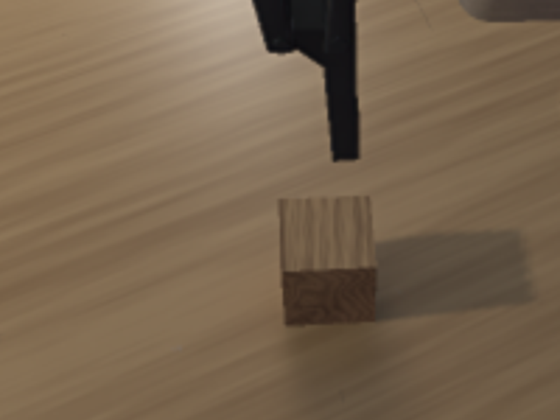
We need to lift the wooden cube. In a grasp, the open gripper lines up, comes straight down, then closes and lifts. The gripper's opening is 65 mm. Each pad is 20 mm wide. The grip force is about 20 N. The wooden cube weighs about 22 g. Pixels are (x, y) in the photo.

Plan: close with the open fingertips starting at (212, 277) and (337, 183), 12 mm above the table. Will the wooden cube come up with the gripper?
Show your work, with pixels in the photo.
Way in: clear.
The fingers overlap it by 21 mm from their tips.
They meet a corner or a slope.
That's too steep for friction to hold.
Answer: No.
